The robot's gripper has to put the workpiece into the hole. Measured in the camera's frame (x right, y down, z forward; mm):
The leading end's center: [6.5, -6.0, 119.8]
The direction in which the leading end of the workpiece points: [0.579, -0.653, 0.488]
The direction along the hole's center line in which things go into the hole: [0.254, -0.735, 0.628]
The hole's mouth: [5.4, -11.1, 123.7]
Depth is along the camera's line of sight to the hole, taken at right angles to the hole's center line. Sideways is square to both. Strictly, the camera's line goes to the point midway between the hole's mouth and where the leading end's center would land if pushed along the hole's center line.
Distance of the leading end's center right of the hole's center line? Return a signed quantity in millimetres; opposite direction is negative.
3
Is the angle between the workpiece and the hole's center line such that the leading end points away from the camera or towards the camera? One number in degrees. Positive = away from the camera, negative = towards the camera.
-7.1
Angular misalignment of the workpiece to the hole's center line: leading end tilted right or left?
Right
